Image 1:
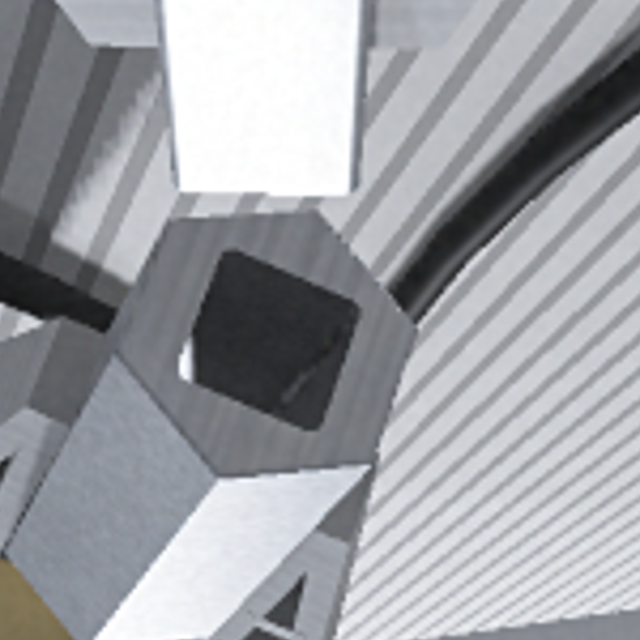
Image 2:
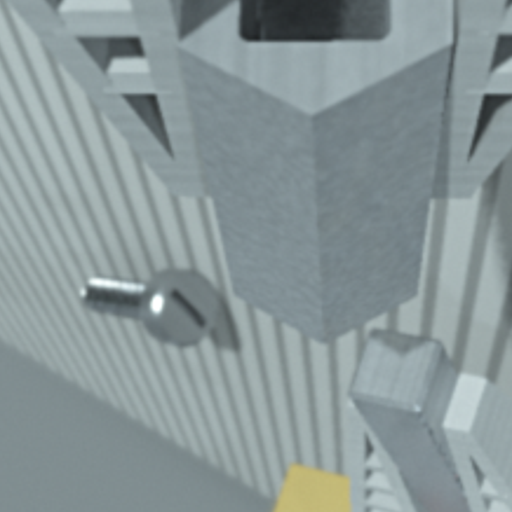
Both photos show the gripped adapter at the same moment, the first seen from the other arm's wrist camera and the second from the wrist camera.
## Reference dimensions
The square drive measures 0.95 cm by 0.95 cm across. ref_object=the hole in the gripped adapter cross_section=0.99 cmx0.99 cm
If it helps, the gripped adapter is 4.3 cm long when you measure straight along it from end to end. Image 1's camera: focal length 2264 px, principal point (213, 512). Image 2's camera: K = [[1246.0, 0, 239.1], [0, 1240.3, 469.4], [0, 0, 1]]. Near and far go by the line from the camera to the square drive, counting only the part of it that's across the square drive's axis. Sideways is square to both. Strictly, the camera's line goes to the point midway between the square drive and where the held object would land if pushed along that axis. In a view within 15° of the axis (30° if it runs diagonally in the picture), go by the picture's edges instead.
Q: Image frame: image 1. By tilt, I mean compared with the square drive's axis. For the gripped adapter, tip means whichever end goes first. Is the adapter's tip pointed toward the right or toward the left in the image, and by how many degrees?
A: Toward the right, 16°

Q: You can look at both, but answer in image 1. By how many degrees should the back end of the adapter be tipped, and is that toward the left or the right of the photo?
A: 16°, toward the right.
